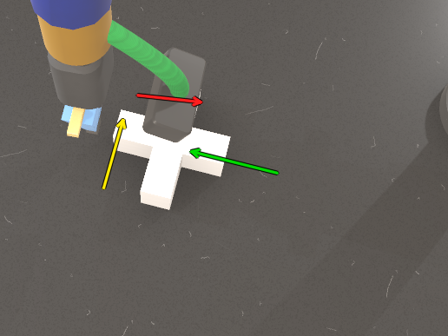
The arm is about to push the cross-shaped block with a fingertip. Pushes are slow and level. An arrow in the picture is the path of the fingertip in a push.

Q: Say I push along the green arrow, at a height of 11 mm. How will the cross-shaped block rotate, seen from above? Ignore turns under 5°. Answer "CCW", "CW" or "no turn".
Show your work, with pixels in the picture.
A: The push goes from (277, 173) to (191, 151).
In the picture, it goes mostly left.
The center of mass is at (171, 143).
The push's line passes through the center of mass.
Pushing left, through the center of mass, slides it with almost no turn.
Answer: no turn
